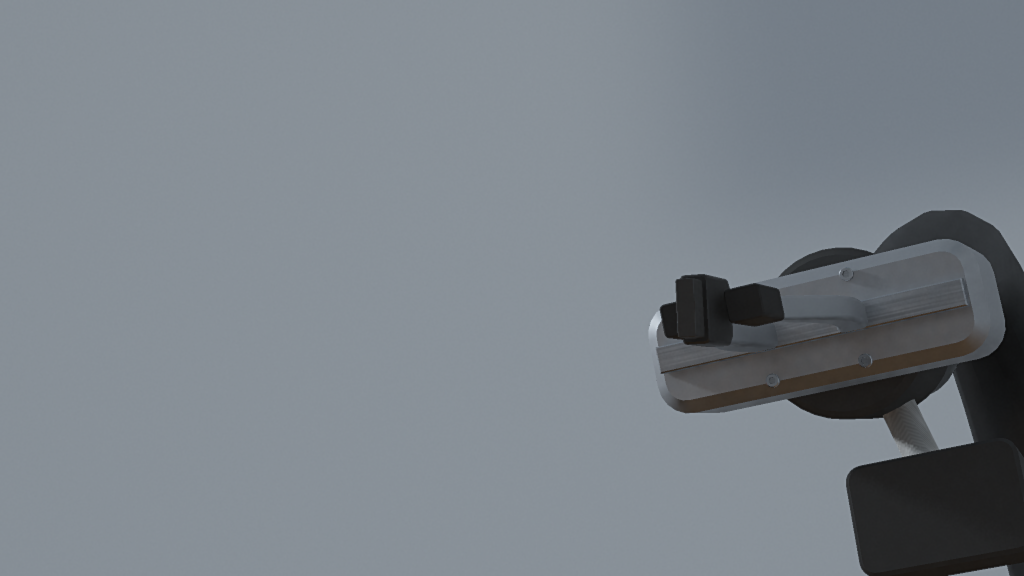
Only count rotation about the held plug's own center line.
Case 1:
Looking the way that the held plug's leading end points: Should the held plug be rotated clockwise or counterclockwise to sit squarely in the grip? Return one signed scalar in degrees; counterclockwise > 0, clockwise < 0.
-8.9
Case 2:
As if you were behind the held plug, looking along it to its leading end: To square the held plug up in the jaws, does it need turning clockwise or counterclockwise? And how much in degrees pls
Clockwise, 8.9°
